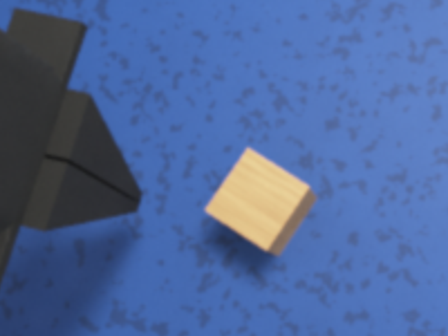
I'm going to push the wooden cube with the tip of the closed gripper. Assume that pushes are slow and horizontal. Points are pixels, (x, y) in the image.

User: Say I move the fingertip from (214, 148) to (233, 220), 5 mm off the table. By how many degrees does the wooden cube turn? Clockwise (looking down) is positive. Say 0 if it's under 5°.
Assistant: -26
